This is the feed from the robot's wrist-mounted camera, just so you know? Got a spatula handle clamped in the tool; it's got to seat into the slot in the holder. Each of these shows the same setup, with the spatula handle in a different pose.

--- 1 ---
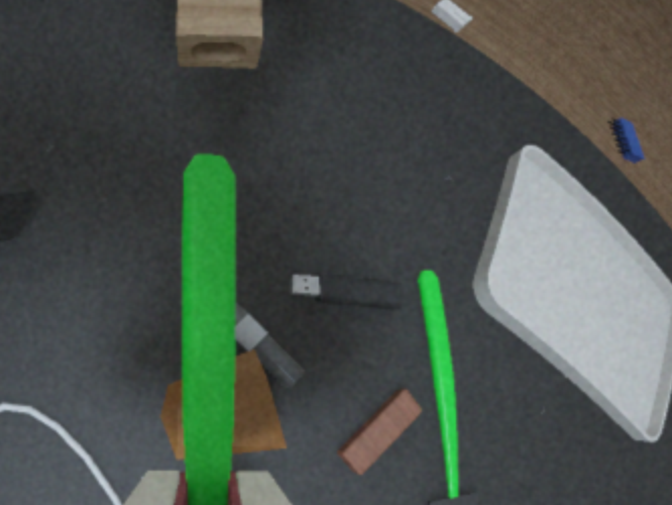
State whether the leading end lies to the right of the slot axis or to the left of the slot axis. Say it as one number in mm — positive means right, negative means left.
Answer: -2.1
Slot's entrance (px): [218, 51]

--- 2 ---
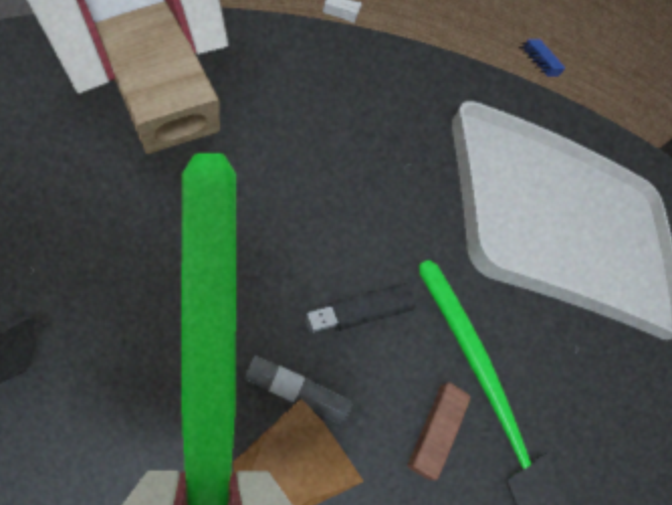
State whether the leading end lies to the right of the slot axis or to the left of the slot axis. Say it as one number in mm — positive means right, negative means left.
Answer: +3.0
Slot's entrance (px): [180, 127]

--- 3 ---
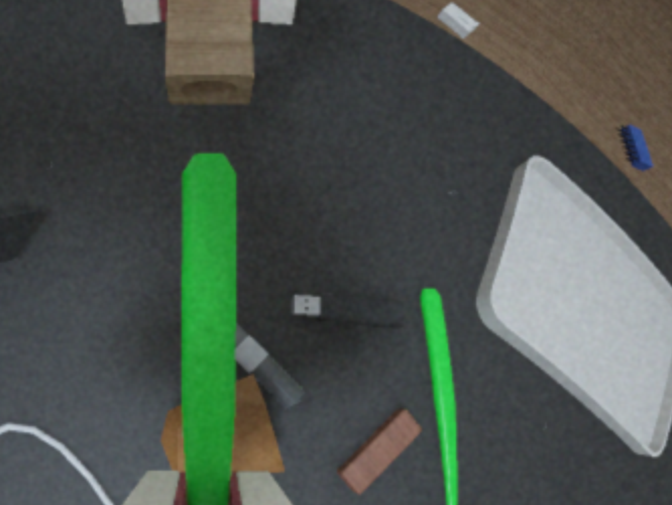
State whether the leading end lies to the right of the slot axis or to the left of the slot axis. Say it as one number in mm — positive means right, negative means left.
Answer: -0.1
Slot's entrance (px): [209, 90]

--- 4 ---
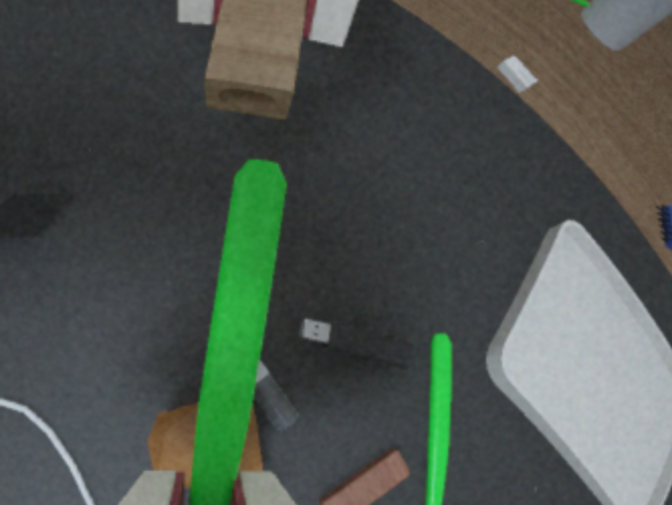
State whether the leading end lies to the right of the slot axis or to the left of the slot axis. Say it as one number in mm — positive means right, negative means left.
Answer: +5.6
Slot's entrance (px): [247, 99]

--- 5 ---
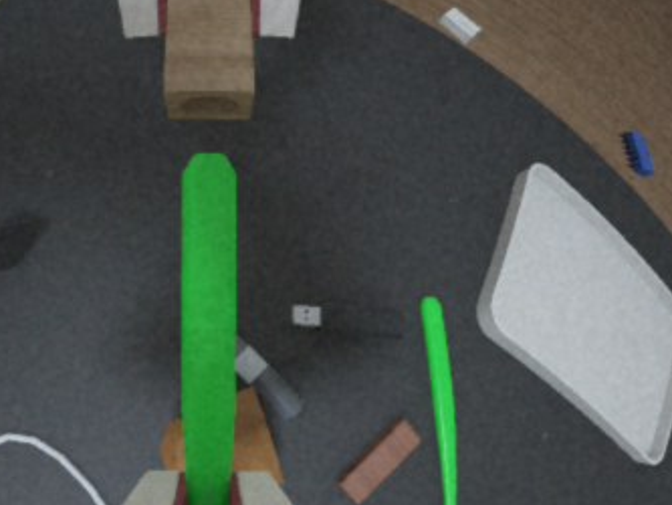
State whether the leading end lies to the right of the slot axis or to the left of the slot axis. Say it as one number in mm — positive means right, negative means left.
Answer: 0.0
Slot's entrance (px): [209, 105]
